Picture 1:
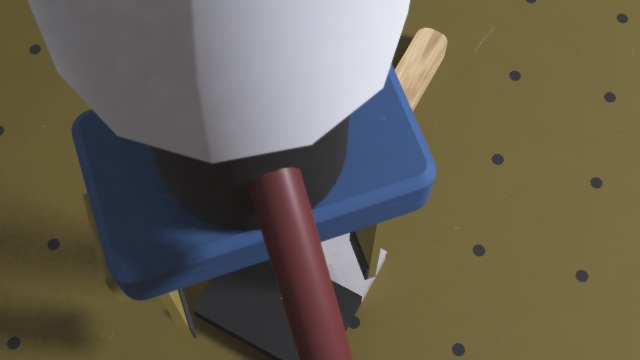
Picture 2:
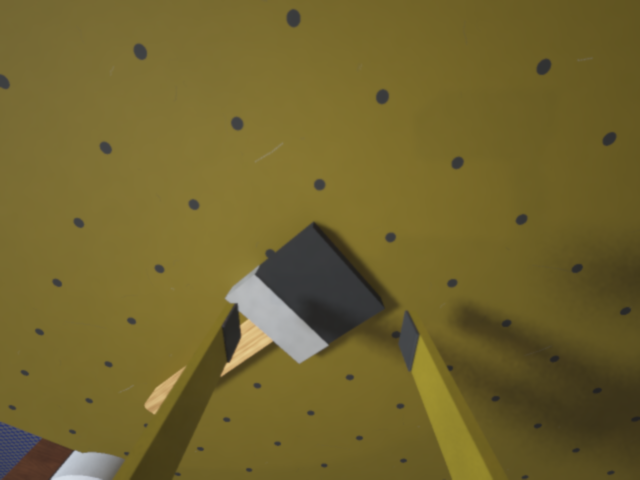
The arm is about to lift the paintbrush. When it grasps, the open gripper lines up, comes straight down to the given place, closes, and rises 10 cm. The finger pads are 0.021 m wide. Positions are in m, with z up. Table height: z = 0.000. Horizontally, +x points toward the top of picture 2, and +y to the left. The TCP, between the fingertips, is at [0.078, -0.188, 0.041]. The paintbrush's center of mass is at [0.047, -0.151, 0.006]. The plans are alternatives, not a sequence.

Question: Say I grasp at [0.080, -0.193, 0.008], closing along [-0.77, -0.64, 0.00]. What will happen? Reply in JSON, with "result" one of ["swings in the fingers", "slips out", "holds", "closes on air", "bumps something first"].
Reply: {"result": "holds"}

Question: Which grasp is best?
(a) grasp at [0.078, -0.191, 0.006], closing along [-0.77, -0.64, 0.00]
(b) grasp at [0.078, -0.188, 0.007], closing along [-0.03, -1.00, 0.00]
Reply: (a)

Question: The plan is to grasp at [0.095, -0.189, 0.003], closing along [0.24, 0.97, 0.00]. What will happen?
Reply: It slips out as the fingers close.
